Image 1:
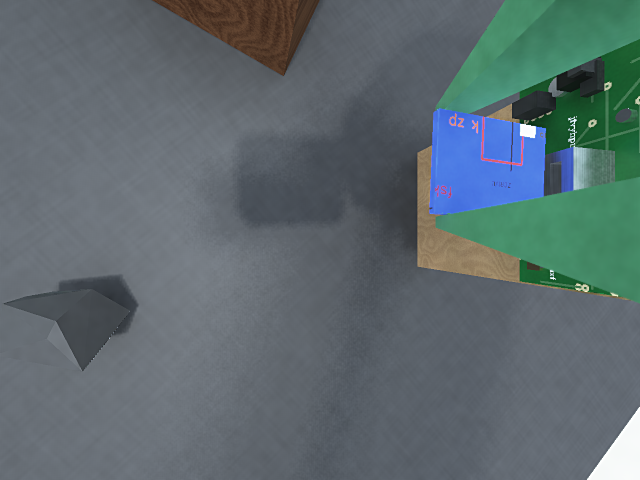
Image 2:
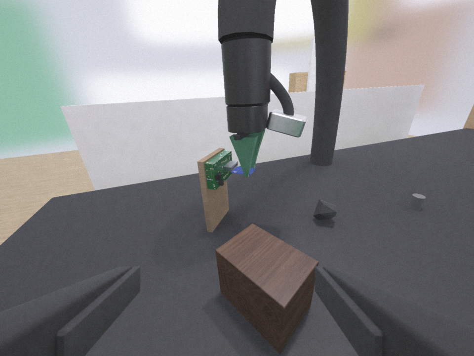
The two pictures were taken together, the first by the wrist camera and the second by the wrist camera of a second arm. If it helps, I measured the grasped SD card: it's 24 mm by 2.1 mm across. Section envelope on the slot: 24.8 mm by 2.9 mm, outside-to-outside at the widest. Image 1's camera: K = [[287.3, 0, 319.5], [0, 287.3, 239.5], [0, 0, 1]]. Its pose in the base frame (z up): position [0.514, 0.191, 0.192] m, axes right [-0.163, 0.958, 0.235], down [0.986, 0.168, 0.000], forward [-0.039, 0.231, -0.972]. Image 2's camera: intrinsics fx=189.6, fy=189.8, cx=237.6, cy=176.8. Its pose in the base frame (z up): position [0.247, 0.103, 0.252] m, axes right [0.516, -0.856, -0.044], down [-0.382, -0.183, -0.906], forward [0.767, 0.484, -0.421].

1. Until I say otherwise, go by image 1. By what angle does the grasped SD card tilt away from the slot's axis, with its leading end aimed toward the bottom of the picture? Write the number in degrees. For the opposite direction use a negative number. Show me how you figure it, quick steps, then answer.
Leading end at x=540, y=176
30 mm back along its center line: x=441, y=162
If it were straight, that would be at x=439, y=169
The difference has a component of 6.8 px toward the top of the picture
At about 4.43 px/mm, that's 6.8 / 4.43 = 1.5 mm
Its tail end leans asin(1.5 / 30) = 3° that way, so its leading end points toward the bottom of the picture
Answer: 3
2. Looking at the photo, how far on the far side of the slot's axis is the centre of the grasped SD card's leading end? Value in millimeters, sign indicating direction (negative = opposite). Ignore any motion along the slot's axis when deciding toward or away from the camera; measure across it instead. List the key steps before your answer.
Image 1: leading end at x=540, y=176, slot at x=555, y=210
Image 2: leading end at x=234, y=169, slot at x=234, y=166
Let g be the gap along the axis, d the offset away from image 1's camera, and s the offset downward in image 1
s ≈ -8.5 mm
In image 1 it looks 4.0 mm out along the axis: 0.61 g + 0.79 d + 0.06 s = 4.0
In image 2 it looks 0.1 mm out along the axis: 0.93 g + 0.08 d + 0.36 s = 0.1
Solving: g = 3.1 mm, d = 3.3 mm
Answer: 3.3
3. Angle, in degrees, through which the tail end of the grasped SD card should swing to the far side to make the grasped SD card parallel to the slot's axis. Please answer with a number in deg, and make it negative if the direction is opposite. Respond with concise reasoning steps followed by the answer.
If it were straight, the grasped SD card would be seen about 40° from end-on
It's seen about 40° from end-on
Its tail end leans 40 - 40 = 0°
Answer: 0
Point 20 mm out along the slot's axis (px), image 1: x=491, y=208
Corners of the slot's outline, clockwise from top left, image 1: x=550, y=163, x=561, y=160, x=561, y=259, x=550, y=258
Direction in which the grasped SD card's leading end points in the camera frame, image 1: [0.97, 0.05, 0.25]
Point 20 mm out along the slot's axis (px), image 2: x=245, y=167
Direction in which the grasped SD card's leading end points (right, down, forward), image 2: [-0.91, -0.12, 0.40]
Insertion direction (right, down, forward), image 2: [-0.93, -0.12, 0.35]
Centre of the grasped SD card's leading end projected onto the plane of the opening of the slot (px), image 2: x=232, y=169
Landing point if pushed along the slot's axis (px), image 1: x=550, y=176
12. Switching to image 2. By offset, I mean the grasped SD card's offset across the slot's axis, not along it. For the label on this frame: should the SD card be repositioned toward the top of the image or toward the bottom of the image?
Top
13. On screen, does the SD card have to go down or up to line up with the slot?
Up
